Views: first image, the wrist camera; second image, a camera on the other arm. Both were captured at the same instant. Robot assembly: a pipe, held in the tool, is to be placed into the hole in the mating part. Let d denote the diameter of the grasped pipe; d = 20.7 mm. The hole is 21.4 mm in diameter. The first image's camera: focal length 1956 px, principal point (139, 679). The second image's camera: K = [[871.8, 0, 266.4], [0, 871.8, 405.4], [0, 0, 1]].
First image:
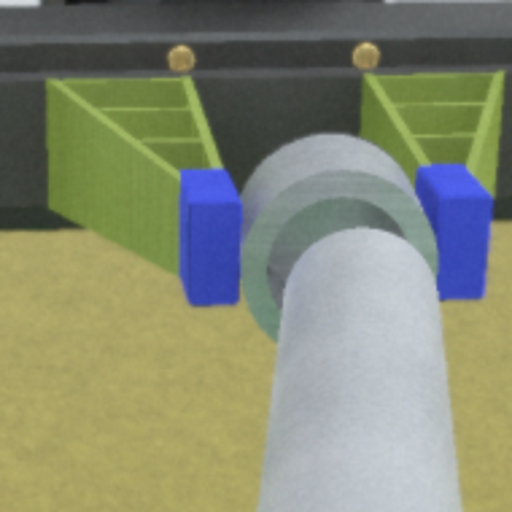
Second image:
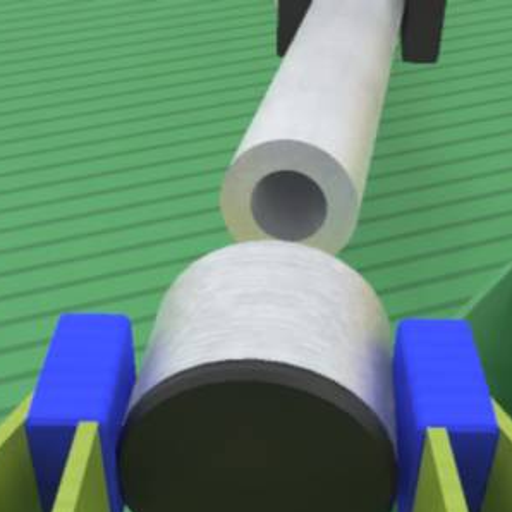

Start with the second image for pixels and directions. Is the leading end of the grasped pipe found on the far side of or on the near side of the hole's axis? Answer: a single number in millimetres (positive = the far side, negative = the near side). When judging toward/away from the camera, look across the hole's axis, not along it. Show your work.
The second image: tip at (288, 206), hole at (272, 345)
The first image: tip at (360, 304), hole at (339, 269)
Let g be the gap along the axis, d the offset away from the second image's camera, and s the offset to the right in the second image
s ≈ -0.3 mm
In the second image it looks 20.5 mm out along the axis: 0.59 g - 0.81 d = 20.5
In the first image it looks 5.3 mm out along the axis: 0.3 g + 0.92 d - 0.23 s = 5.3
Solving: g = 29.4 mm, d = -3.9 mm
=> -3.9
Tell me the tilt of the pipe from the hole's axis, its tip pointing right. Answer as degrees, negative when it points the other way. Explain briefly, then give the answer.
Tip at (288, 206)
50 mm back along its center line: (331, 86)
If it were straight, that would be at (304, 86)
The difference has a component of 26.2 px right
At about 5.24 px/mm, that's 26.2 / 5.24 = 5.0 mm
Its tail end leans asin(5.0 / 50) = 6° that way, so its tip points left
=> -6
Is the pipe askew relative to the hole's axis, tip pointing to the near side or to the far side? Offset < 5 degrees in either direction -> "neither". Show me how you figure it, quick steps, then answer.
Tip at (288, 206)
50 mm back along its center line: (331, 86)
If it were straight, that would be at (304, 86)
The difference has a component of 3.8 px to the near side
At about 5.27 px/mm, that's 3.8 / 5.27 = 0.7 mm
Its tail end leans asin(0.7 / 50) = 1° that way, so its tip points to the far side
=> neither
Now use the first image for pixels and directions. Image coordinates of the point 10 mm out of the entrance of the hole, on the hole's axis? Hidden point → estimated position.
(345, 289)
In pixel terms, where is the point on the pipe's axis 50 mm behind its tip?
(359, 438)
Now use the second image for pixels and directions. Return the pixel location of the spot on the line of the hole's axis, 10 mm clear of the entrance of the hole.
(278, 301)
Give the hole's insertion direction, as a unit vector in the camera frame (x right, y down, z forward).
[-0.08, 0.64, -0.77]
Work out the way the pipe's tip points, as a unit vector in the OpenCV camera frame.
[-0.18, 0.63, -0.76]
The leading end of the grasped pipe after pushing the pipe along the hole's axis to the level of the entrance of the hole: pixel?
(273, 319)
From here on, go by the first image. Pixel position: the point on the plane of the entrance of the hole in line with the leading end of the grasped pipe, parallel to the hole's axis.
(340, 242)
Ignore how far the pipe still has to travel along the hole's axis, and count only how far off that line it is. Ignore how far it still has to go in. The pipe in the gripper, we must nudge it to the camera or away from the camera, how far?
Away from the camera, 3.7 mm.
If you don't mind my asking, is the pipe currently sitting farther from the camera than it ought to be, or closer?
closer
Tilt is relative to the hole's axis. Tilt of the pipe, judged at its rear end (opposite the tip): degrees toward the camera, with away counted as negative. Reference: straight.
2°
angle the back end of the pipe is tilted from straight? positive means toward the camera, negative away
+2°
